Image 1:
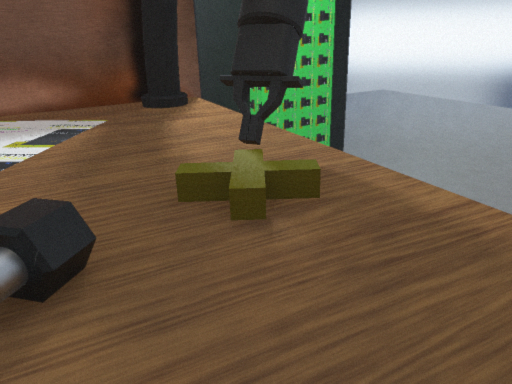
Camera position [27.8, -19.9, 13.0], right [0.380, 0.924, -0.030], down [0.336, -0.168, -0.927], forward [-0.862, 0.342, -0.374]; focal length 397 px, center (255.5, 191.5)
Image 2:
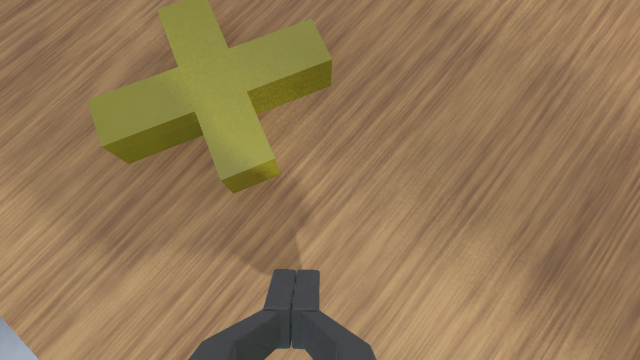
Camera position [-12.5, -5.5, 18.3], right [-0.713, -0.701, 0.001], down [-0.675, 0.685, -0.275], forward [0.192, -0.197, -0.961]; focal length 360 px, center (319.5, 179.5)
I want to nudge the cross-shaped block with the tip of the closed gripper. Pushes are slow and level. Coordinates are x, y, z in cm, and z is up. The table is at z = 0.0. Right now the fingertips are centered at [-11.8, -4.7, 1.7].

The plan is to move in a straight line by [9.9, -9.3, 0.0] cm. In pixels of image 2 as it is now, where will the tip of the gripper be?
[291, 26]

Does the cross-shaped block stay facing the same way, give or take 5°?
No
